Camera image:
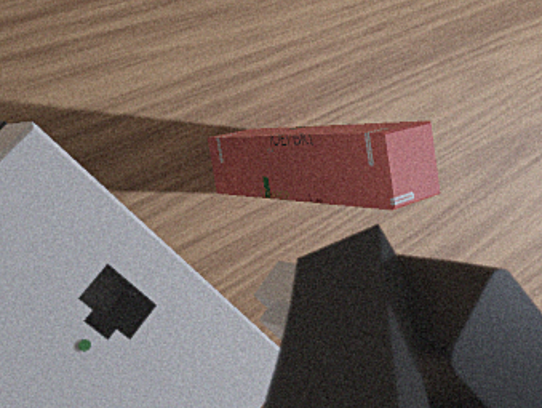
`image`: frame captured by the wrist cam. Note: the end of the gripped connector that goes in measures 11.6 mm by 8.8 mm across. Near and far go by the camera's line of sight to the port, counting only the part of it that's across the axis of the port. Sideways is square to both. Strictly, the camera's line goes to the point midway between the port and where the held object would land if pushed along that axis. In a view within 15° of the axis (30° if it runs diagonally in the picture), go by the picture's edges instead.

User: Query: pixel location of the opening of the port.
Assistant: [118, 302]

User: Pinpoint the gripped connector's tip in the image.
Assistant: [288, 300]

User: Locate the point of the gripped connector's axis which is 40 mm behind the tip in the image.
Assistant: [486, 349]

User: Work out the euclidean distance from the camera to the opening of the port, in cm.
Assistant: 12.7 cm

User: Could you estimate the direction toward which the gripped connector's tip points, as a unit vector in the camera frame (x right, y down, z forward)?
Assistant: [-0.60, 0.04, 0.80]

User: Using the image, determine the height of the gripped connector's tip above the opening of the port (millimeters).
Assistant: 27 mm

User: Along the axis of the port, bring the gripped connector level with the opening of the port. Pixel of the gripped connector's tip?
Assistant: [205, 276]

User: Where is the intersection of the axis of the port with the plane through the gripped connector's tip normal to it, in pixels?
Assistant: [193, 334]

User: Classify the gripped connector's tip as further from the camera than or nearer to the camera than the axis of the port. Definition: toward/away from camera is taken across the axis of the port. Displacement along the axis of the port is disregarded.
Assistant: further

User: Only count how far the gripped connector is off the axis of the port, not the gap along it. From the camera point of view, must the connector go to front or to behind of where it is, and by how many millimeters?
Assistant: To front, 14 mm

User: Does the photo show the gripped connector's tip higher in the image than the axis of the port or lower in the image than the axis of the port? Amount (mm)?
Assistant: higher, 9 mm

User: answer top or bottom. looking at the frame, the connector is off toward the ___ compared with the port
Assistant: top

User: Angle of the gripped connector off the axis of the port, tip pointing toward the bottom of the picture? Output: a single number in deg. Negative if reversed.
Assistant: 1
